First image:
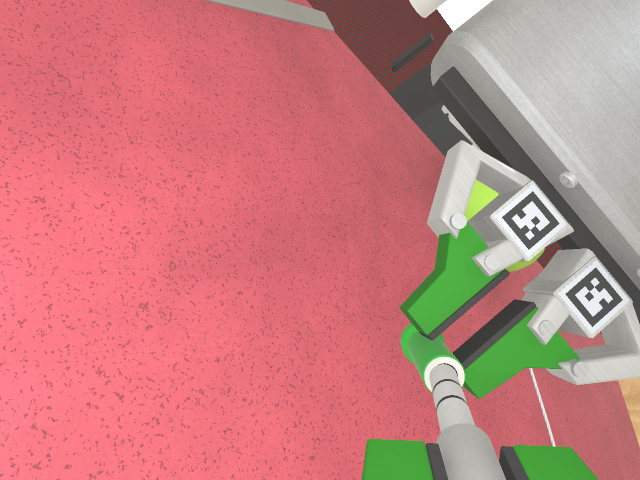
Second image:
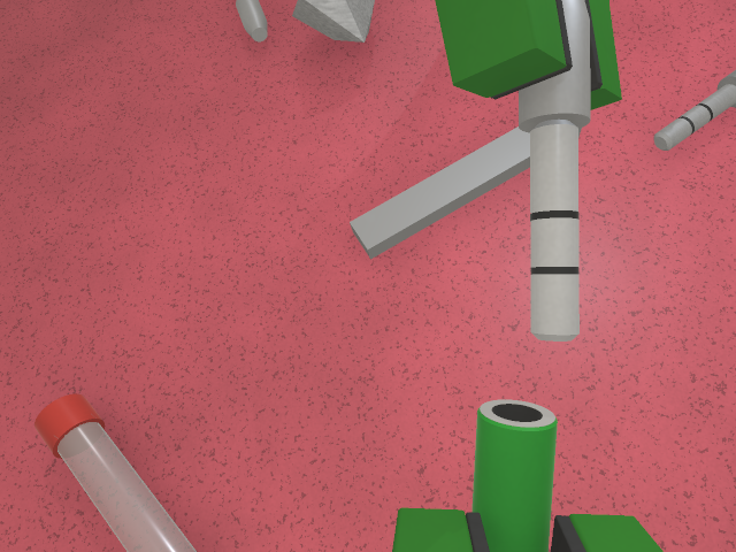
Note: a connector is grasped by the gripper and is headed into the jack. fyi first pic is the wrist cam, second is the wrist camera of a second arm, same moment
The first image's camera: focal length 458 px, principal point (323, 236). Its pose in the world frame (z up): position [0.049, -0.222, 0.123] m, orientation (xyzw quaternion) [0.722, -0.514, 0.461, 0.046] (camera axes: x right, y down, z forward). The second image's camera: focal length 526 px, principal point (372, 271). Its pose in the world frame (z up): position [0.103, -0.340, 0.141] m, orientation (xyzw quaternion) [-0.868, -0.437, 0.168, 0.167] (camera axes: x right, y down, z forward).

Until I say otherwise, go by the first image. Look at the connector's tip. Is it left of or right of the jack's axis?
left

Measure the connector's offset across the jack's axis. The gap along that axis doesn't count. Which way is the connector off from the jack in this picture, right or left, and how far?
Left, 2.6 mm

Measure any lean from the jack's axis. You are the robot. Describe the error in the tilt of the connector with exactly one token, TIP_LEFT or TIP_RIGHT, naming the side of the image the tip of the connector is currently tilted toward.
TIP_RIGHT

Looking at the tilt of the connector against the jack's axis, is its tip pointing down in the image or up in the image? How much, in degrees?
6° up

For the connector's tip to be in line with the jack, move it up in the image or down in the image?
down
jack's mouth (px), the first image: (444, 376)
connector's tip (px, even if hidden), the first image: (442, 375)
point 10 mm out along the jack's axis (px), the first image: (453, 390)
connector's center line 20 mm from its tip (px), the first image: (455, 419)
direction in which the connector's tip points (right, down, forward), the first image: [0.14, -0.12, 0.98]
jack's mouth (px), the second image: (516, 412)
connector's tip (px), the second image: (554, 339)
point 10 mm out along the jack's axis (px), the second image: (521, 343)
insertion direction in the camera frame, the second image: [-0.03, 0.99, 0.11]
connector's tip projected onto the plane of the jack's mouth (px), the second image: (549, 414)
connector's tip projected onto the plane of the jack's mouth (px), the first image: (434, 362)
